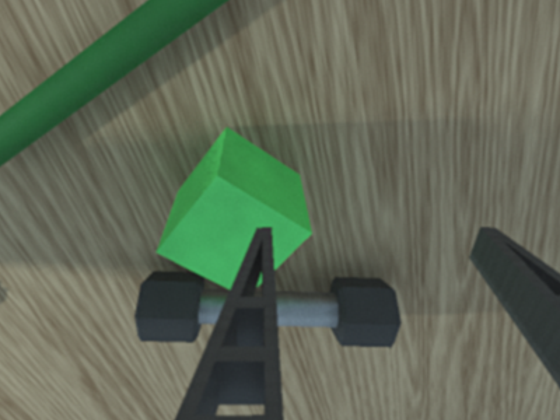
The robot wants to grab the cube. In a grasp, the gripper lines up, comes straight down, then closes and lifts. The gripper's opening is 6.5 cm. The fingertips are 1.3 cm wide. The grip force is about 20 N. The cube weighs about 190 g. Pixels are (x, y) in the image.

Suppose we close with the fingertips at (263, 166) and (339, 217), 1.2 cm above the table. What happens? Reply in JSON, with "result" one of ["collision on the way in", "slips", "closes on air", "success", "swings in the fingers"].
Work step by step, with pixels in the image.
Way in: a finger hits the cube at (262, 202).
Answer: {"result": "collision on the way in"}
